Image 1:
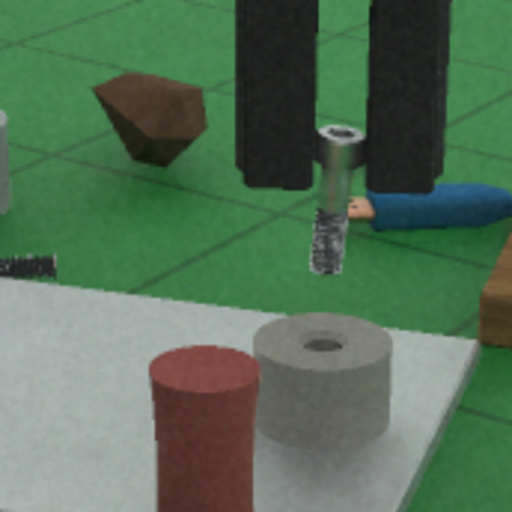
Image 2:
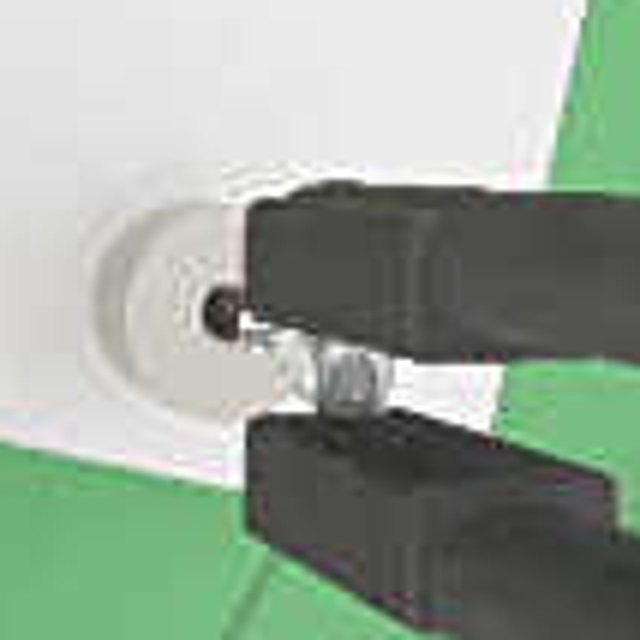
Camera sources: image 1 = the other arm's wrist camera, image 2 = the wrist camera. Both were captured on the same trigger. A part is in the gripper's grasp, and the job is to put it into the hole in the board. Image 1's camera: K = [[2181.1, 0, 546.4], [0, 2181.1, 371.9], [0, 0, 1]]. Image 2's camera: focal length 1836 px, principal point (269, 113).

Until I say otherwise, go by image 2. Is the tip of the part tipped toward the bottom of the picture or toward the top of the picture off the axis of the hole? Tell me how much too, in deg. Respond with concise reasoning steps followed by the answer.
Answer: Tip at (262, 326)
20 mm back along its center line: (343, 371)
If it were straight, that would be at (345, 349)
The difference has a component of 21.5 px toward the bottom of the picture
At about 12.46 px/mm, that's 21.5 / 12.46 = 1.7 mm
Its tail end leans asin(1.7 / 20) = 5° that way, so its tip points toward the top of the picture
=> 5° up
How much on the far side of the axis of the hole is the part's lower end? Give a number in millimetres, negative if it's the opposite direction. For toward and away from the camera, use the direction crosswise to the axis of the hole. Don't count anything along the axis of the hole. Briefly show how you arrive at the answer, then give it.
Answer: Image 2: tip at (262, 326), hole at (232, 314)
Image 1: tip at (325, 269), hole at (323, 340)
Let g be the gap along the axis, d the offset away from image 2's camera, and s the offset downward in image 2
s ≈ 0.4 mm
In image 2 it looks 3.0 mm out along the axis: 0.33 g + 0.94 d = 3.0
In image 1 it looks 10.7 mm out along the axis: 0.91 g + 0.4 d - 0.12 s = 10.7
Solving: g = 12.3 mm, d = -1.1 mm
=> -1.1
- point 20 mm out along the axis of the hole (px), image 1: (326, 219)
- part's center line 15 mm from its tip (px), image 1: (336, 177)
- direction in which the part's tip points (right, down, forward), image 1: [-0.15, 0.90, 0.42]
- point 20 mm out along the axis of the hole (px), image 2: (304, 334)
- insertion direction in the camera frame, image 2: [-0.34, 0.02, 0.94]
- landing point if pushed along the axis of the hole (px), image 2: (220, 314)
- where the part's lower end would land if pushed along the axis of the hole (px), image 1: (323, 343)
